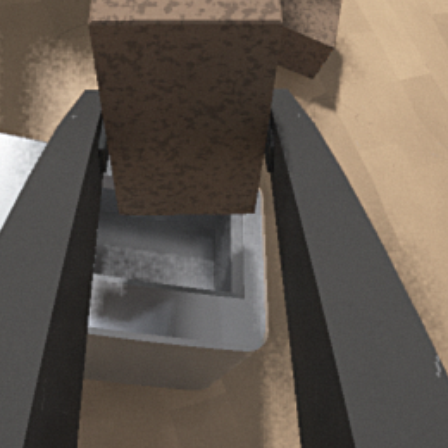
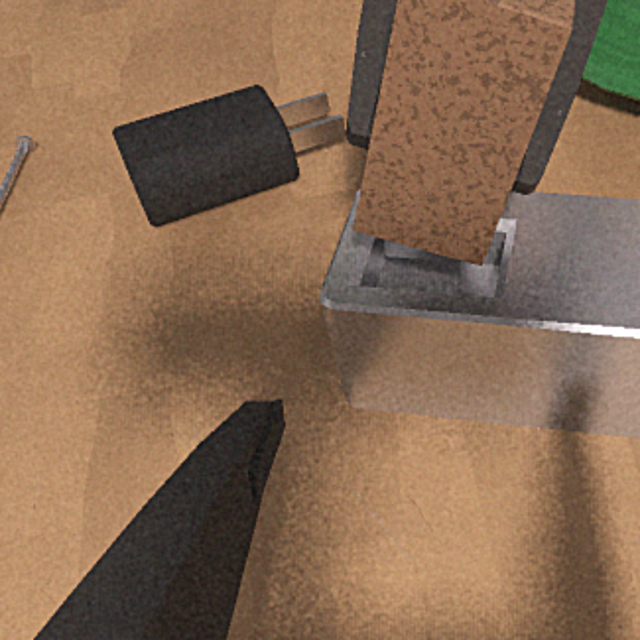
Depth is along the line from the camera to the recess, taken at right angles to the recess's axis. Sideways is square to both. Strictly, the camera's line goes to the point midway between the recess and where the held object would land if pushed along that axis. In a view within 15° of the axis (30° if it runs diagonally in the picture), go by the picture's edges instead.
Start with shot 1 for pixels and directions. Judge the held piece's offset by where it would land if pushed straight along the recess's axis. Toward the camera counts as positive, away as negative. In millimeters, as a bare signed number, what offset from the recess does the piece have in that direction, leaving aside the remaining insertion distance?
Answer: -5.0

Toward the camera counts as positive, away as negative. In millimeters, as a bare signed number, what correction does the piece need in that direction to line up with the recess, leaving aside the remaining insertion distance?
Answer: 5.0

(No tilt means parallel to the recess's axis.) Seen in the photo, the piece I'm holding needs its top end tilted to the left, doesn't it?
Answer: No

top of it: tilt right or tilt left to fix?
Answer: right

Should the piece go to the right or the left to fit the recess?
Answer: It should go to the right.

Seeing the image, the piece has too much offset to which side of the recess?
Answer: The left

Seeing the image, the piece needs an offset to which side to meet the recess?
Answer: The right
